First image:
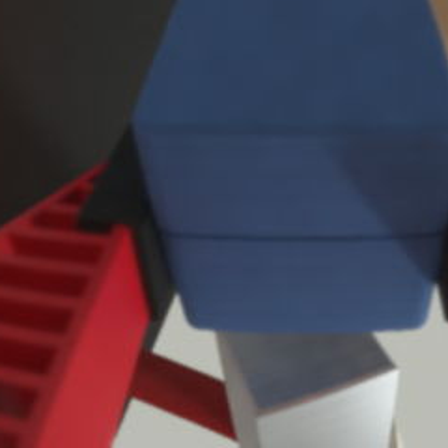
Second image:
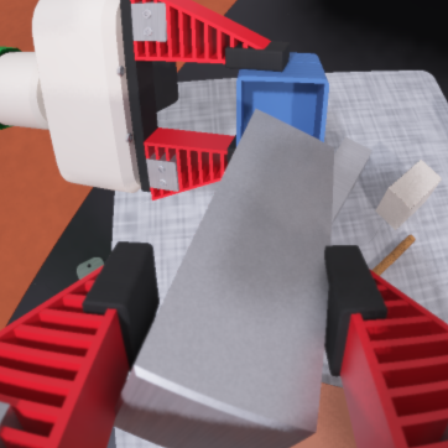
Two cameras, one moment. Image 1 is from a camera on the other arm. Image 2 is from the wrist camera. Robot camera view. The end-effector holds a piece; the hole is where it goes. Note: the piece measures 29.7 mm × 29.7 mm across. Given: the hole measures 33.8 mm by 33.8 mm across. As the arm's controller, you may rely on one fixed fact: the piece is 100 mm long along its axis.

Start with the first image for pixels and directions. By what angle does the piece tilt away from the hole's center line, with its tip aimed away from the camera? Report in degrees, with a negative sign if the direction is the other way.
8.4

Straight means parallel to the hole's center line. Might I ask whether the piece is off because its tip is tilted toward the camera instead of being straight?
No

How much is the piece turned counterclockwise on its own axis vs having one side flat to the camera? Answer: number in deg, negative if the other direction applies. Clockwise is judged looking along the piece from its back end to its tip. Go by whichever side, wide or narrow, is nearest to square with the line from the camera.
-20.0

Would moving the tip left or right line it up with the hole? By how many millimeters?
right, 2.1 mm

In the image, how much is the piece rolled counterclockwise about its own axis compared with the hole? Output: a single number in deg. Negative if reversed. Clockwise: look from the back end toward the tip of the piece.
-23.2

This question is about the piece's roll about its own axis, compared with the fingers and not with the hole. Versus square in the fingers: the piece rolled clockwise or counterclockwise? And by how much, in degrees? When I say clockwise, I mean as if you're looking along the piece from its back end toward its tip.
clockwise, 23.2 degrees

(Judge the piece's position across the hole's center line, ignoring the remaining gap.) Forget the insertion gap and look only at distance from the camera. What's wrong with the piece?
Too close to the camera.

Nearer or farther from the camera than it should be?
nearer
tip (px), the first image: (299, 339)
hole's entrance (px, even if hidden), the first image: (306, 241)
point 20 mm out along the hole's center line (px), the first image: (308, 303)
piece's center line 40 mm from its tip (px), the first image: (305, 432)
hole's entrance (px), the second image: (281, 120)
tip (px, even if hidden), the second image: (276, 160)
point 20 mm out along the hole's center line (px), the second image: (282, 141)
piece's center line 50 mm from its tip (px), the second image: (250, 254)
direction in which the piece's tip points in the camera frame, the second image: [0.16, -0.47, 0.87]
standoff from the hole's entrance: 31.1 mm
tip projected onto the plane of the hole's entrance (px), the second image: (275, 124)
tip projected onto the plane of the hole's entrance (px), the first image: (294, 250)

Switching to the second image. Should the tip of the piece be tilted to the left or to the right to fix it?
The tip should be tilted to the left.

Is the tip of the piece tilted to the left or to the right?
The tip is tilted to the right.
